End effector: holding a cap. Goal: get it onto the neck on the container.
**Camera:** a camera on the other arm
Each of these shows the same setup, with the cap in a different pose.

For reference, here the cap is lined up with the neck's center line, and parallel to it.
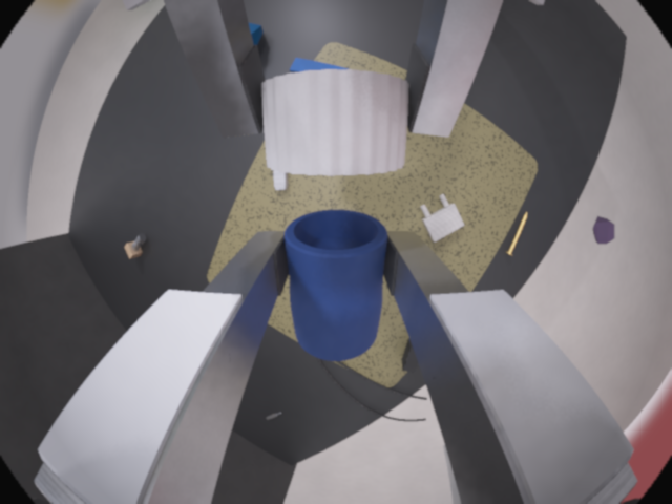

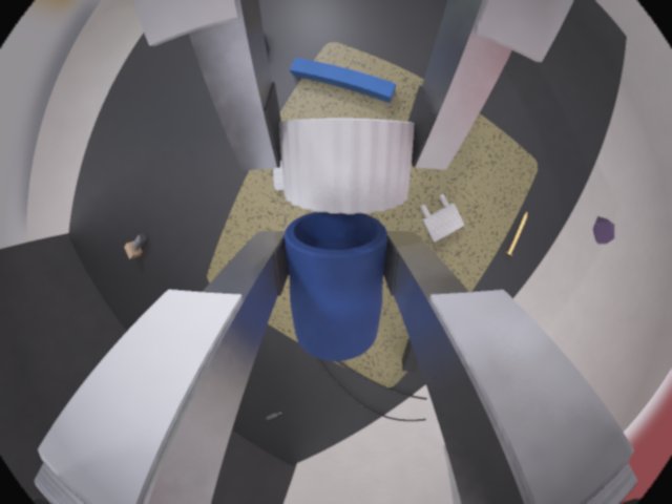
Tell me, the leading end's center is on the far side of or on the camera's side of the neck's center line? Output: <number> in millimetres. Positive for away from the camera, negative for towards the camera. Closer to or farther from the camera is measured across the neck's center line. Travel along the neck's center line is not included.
6.0
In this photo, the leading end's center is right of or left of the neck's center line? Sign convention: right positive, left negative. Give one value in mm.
4.2
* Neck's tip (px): (335, 227)
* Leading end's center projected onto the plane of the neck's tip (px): (345, 222)

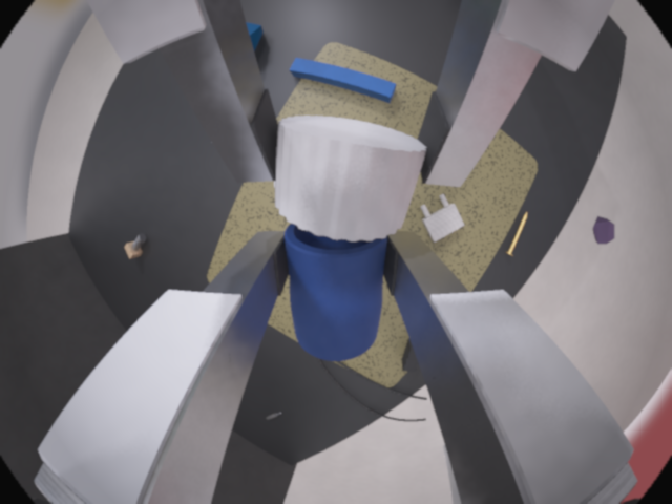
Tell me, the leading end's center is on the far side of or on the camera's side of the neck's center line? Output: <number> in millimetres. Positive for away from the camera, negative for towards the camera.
-1.9
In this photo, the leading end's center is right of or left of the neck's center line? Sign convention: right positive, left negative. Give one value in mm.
2.0
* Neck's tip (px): (335, 227)
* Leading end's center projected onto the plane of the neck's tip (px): (340, 229)
